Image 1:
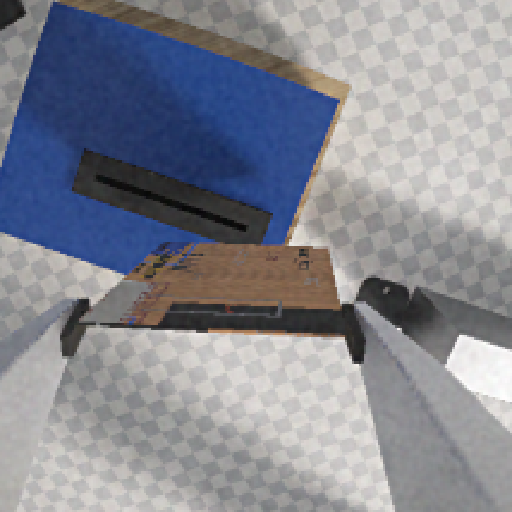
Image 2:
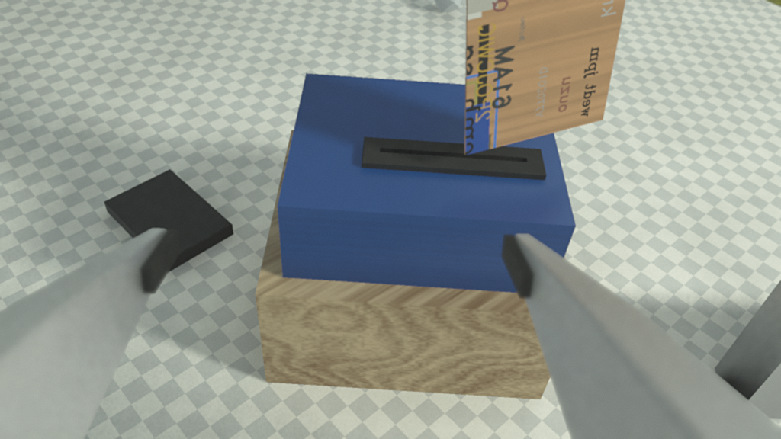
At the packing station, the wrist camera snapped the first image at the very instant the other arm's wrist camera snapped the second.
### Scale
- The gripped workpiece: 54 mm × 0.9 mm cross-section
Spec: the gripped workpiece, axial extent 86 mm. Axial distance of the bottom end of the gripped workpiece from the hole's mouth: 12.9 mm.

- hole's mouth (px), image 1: [170, 202]
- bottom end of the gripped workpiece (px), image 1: [245, 245]
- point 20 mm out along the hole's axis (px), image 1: [165, 214]
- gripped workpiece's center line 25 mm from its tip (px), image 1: [237, 262]
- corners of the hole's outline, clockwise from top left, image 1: [95, 173], [248, 225], [246, 232], [93, 180]
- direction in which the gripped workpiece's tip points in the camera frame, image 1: [0.07, -0.26, 0.96]
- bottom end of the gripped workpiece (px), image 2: [534, 137]
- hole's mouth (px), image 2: [453, 154]
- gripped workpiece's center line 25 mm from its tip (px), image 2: [541, 77]
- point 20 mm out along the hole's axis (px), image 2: [461, 111]
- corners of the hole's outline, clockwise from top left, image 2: [380, 147], [526, 157], [527, 162], [379, 152]
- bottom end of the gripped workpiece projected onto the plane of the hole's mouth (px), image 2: [527, 164]
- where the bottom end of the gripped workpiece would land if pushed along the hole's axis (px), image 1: [244, 236]
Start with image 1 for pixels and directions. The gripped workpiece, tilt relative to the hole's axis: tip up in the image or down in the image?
down
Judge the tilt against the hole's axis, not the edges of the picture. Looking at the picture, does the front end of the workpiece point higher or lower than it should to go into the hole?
lower
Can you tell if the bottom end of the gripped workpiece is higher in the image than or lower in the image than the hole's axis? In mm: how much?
12 mm lower
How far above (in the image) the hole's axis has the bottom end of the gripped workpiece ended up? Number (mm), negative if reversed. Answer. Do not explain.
-12
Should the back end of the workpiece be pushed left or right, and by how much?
Right, 7°
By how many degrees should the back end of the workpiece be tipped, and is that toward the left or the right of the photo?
7°, toward the right.
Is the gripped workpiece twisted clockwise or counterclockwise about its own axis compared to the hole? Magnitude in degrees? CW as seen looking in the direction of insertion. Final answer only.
19 degrees counterclockwise
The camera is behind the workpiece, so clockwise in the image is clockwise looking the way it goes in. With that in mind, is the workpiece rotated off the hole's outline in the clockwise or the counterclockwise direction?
It's rotated off in the counterclockwise direction.
